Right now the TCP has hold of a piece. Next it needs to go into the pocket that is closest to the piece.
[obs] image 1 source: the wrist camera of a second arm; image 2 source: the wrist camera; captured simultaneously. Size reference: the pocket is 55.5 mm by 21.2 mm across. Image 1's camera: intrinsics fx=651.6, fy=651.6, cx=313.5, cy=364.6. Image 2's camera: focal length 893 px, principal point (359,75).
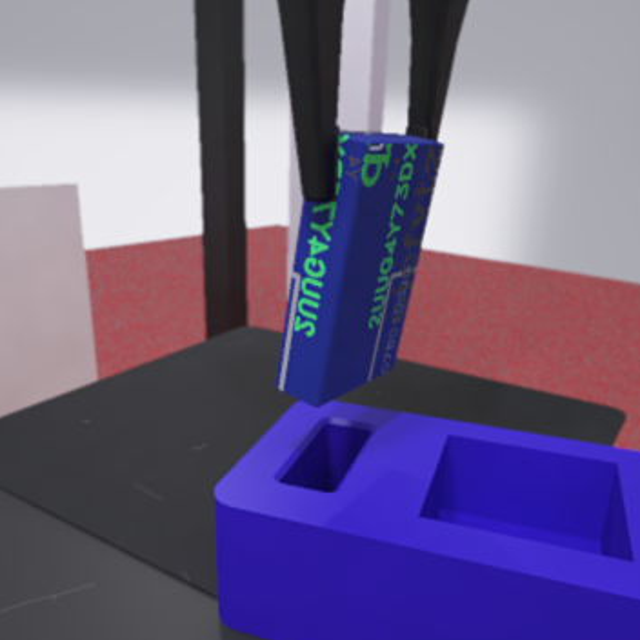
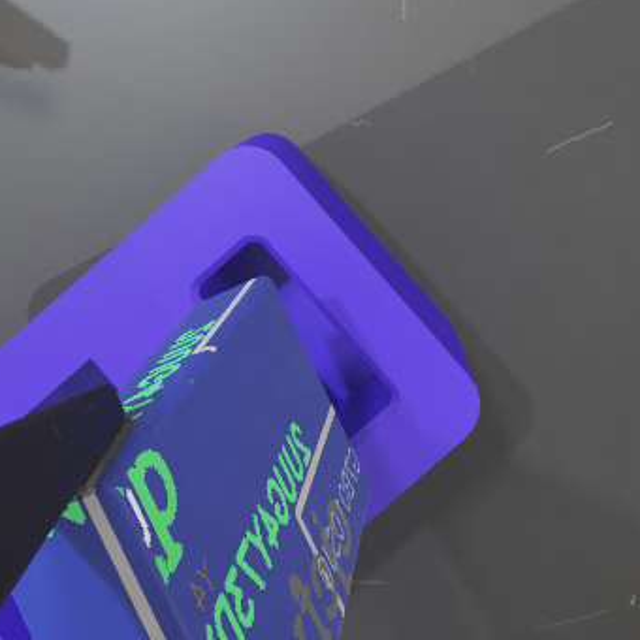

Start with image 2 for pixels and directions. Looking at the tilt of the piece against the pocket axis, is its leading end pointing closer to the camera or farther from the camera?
Closer
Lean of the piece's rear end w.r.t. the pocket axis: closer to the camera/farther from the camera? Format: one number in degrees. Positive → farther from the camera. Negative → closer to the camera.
6.3
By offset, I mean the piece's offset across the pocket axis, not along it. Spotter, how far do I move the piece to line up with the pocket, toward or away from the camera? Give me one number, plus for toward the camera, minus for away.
+2 mm
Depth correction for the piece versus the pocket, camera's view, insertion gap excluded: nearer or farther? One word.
nearer
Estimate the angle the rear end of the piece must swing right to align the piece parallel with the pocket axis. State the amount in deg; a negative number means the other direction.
5.8
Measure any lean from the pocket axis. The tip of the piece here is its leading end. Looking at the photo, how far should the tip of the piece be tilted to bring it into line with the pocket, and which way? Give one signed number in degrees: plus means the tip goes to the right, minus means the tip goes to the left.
-5.8°
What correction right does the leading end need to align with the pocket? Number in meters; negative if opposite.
0.000
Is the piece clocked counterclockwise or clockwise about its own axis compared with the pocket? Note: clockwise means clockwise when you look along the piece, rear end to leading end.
Clockwise
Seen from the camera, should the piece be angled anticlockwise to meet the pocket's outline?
Yes
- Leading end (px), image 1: (338,377)
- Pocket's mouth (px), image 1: (329,450)
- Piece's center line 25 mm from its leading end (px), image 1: (350,314)
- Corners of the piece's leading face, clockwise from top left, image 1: (274,387), (354,351), (394,368), (317,408)
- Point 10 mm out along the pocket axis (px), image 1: (330,427)
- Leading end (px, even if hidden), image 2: (281,398)
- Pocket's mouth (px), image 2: (294,346)
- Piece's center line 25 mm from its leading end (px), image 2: (255,455)
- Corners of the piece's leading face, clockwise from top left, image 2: (193,307), (268,274), (371,490), (295,520)
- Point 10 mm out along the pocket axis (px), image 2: (291,358)
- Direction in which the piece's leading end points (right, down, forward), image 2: [0.12, -0.08, 0.99]
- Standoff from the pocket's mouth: 0.031 m
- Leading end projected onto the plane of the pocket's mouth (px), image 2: (292,355)
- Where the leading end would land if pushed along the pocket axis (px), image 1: (335,450)
